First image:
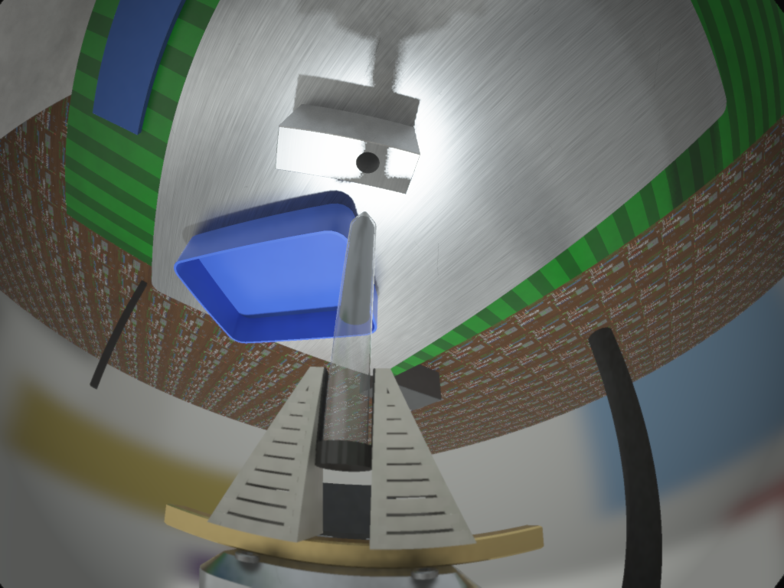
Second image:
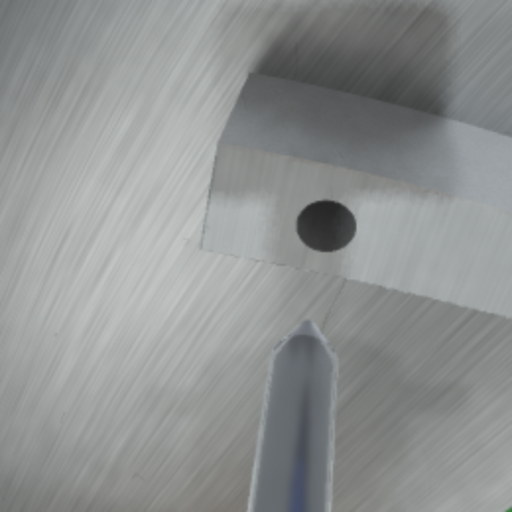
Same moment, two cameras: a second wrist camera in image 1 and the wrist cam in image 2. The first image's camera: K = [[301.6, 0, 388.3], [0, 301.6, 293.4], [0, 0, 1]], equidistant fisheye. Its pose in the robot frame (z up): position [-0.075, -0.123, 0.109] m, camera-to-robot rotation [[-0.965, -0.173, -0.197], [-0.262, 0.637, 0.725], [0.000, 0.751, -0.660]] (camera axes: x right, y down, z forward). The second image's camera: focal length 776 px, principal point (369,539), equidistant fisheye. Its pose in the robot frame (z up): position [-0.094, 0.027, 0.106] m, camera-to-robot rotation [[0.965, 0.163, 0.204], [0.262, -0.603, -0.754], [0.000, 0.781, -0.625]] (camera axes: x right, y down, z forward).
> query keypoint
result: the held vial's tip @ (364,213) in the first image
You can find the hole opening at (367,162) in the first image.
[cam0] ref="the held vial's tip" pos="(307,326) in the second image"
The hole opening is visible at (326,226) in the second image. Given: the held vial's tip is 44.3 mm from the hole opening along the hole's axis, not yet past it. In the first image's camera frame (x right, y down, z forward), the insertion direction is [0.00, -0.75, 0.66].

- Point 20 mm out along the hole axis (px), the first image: (365,179)
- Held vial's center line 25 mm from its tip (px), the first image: (360,251)
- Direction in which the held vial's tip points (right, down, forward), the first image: [0.00, -0.75, 0.66]
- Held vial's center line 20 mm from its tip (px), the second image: (299,404)
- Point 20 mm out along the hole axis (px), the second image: (321,274)
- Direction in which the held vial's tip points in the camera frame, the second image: [0.00, -0.78, 0.62]
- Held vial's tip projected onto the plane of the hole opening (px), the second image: (320,207)
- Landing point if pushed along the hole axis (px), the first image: (369,170)

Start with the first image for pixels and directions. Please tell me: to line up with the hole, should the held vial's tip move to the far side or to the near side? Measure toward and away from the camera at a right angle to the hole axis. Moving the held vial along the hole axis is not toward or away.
Near side

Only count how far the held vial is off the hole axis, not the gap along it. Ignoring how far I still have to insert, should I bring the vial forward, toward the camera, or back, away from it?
I should bring it forward.

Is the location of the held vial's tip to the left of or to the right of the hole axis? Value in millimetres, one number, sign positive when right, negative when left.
1.8

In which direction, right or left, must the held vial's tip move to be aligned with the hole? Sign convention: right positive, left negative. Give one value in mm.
-1.8

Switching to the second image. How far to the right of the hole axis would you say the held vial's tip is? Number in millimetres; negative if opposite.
-1.7

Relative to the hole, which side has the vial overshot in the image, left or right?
Left
